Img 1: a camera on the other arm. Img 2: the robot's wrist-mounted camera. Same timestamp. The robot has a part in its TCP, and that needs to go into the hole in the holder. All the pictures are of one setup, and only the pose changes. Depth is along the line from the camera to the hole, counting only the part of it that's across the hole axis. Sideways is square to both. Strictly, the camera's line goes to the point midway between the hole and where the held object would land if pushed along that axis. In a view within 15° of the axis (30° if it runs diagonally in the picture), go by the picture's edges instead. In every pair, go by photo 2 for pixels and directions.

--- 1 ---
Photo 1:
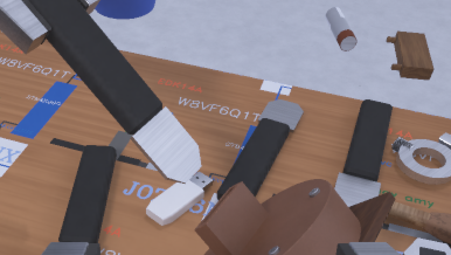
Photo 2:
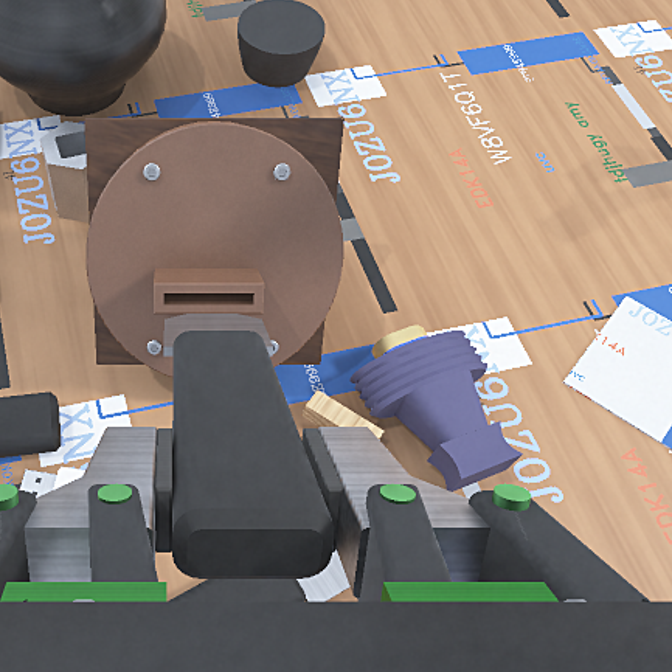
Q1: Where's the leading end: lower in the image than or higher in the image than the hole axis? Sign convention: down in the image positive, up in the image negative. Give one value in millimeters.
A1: 0.0

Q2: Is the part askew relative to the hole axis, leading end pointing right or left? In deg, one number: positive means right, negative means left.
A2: 0

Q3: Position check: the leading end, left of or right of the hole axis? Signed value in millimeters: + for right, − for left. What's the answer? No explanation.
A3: 0.0

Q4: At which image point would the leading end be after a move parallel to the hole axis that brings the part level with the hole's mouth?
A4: (208, 298)

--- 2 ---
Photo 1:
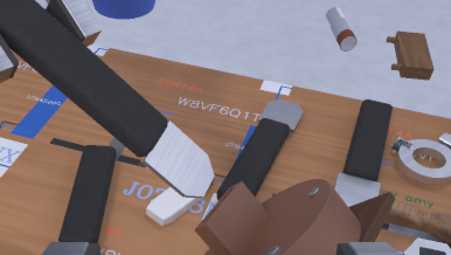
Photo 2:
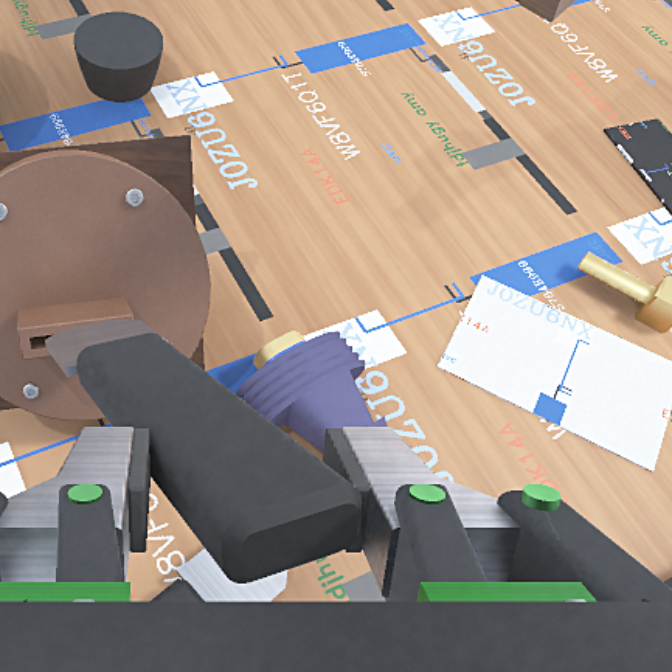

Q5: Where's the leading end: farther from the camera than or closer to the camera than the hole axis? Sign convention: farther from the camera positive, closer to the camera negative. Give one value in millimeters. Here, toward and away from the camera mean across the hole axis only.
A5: -5.9

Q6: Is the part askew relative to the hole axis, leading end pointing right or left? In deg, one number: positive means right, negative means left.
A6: -11

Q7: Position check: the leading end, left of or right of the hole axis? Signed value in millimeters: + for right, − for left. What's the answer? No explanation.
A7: 3.1

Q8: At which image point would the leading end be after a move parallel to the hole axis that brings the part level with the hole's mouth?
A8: (84, 316)

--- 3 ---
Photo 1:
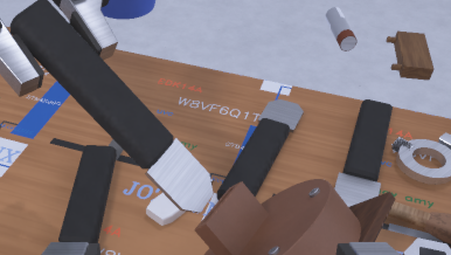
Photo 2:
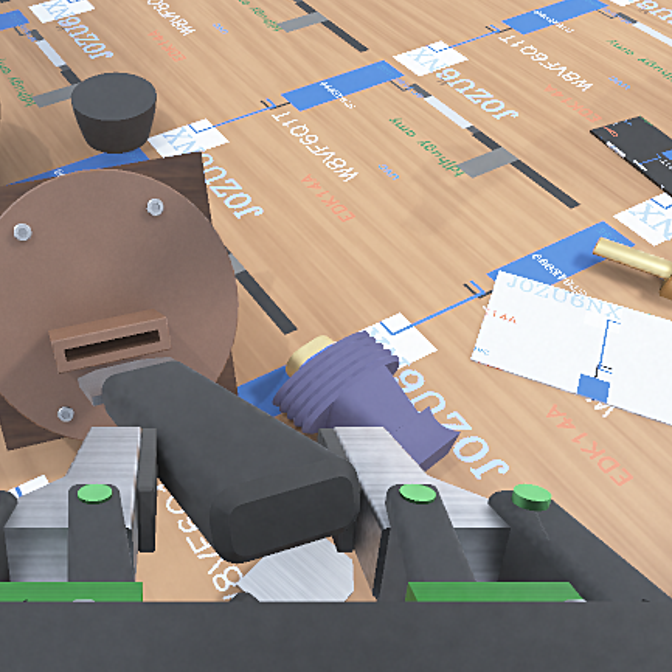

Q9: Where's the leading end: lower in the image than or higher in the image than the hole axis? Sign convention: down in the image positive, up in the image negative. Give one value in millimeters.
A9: 5.5

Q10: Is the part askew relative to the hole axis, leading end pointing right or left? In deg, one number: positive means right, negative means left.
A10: -4

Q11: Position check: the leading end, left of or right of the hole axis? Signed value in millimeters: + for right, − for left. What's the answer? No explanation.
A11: 1.4

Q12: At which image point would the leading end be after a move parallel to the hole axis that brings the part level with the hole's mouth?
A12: (117, 364)

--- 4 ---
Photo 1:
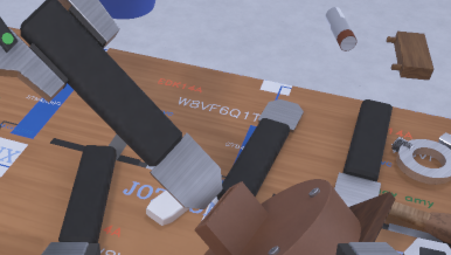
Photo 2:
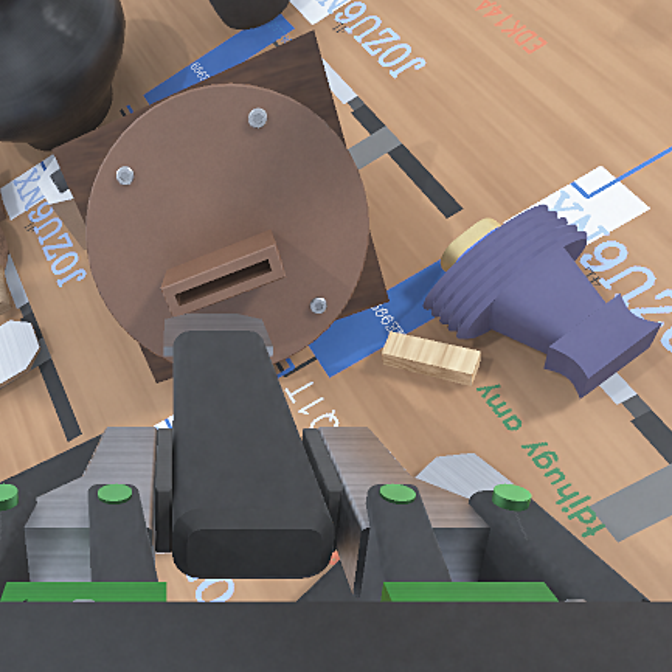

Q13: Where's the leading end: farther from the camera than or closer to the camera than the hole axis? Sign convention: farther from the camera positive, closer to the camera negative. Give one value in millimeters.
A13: 8.9

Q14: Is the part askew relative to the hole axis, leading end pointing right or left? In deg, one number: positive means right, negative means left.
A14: -4

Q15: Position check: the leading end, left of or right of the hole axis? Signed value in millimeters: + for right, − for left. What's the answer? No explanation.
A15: -2.4

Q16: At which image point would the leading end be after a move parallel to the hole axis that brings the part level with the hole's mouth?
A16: (211, 313)

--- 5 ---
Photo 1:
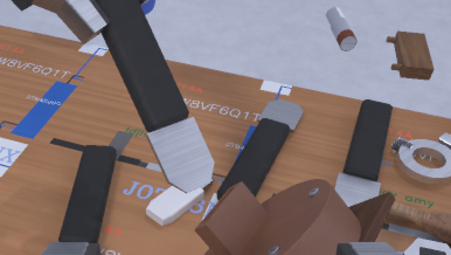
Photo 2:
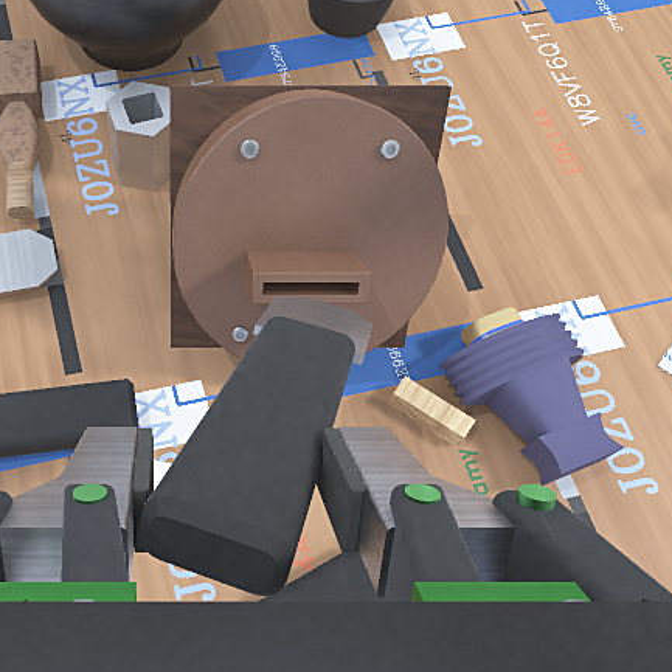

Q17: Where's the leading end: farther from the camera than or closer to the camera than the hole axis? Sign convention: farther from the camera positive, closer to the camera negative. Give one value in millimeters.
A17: 1.6

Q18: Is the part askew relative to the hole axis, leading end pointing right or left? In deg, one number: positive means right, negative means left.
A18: 15

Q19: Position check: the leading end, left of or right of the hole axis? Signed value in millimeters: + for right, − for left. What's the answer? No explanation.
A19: 1.6

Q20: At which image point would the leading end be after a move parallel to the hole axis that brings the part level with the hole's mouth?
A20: (318, 290)

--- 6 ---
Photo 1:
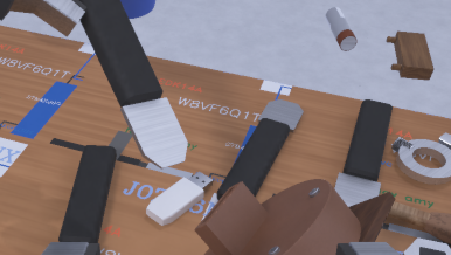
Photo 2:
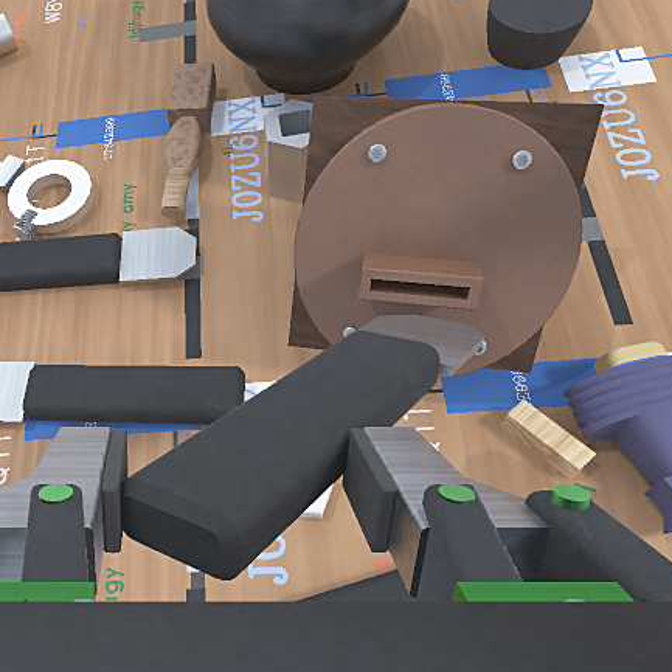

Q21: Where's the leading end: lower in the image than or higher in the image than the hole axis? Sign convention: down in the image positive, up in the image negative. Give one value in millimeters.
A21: 1.0

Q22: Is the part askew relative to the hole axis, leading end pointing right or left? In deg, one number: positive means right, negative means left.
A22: 21

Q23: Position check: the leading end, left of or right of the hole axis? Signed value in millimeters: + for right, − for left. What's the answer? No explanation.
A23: 4.5

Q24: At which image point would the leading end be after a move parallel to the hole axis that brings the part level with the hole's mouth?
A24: (434, 293)
